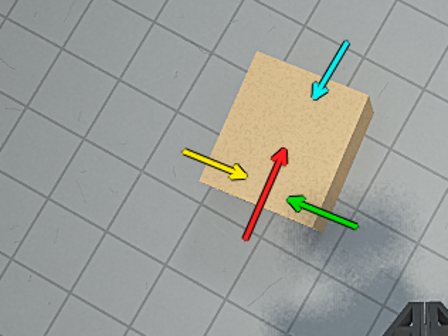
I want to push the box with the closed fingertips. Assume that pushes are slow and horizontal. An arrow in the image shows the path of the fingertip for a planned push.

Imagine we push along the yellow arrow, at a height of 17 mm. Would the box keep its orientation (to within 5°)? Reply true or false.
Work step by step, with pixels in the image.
The push goes from (184, 151) to (244, 175).
In the image, it goes mostly right.
The center of mass is at (291, 145).
The push's line passes below the center of mass.
Pushing right, below the center of mass, turns it counterclockwise.
Answer: false
